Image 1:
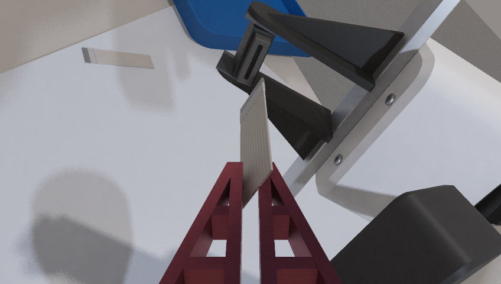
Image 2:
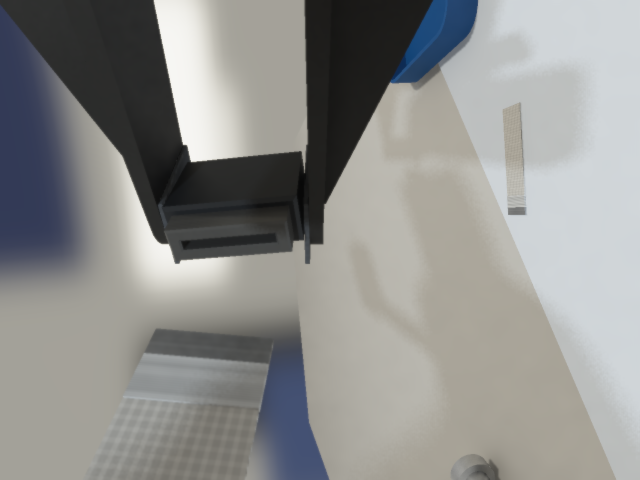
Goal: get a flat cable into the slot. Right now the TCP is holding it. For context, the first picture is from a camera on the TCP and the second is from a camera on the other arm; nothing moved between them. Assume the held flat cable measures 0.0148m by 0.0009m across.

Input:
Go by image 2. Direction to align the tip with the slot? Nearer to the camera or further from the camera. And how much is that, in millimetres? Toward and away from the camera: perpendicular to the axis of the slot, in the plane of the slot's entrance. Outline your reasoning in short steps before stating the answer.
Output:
Image 2: tip at [214, 335], slot at [228, 242]
Image 1: tip at [251, 94], slot at [253, 63]
Let g be the gap along the axis, d the offset away from image 2's camera, and s the offset to the right in image 2
s ≈ 1.8 mm
In image 2 it looks 11.7 mm out along the axis: 0.6 g + 0.8 d - 0.02 s = 11.7
In image 1 it looks 10.9 mm out along the axis: 0.42 g - 0.68 d + 0.6 s = 10.9
Solving: g = 21.3 mm, d = -1.3 mm
Final answer: Further, 1.3 mm
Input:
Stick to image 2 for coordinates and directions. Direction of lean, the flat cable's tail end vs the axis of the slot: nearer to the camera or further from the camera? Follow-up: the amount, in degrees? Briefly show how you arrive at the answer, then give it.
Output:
Tip at [214, 335]
10 mm back along its center line: [191, 404]
If it were straight, that would be at [196, 404]
The difference has a component of 1.8 px further from the camera
At about 5.68 px/mm, that's 1.8 / 5.68 = 0.3 mm
Its tail end leans asin(0.3 / 10) = 2° that way, so its tip points nearer to the camera
Final answer: Further, 2 degrees
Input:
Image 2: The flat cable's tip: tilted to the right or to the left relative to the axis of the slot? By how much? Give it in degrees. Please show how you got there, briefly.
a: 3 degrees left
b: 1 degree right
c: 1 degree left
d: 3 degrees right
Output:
Tip at [214, 335]
10 mm back along its center line: [191, 404]
If it were straight, that would be at [196, 404]
The difference has a component of 4.9 px to the left
At about 9.43 px/mm, that's 4.9 / 9.43 = 0.5 mm
Its tail end leans asin(0.5 / 10) = 3° that way, so its tip points to the right
Final answer: d
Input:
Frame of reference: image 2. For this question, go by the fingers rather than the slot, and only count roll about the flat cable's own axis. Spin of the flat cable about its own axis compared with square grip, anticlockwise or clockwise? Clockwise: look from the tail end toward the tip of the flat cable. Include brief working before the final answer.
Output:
Across its tip, its midline runs from [156, 330] to [273, 340]
Square in the fingers, that would run from [169, 352] to [264, 318]
So it's rolled about 31° clockwise
Final answer: Clockwise
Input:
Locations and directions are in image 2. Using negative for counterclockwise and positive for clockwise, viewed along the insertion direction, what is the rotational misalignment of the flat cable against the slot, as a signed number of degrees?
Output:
+9°
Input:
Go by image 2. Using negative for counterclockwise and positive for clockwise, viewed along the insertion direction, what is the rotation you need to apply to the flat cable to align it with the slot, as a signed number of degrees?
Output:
-9°
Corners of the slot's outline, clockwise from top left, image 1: [258, 44], [263, 46], [247, 80], [243, 78]
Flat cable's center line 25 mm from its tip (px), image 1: [253, 130]
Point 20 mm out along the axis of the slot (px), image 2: [201, 332]
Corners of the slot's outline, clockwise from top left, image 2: [180, 242], [275, 234], [276, 243], [183, 251]
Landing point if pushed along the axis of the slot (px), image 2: [240, 239]
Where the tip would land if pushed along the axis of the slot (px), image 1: [251, 68]
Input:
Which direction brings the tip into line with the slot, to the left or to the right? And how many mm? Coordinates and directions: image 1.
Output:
Right, 0.5 mm
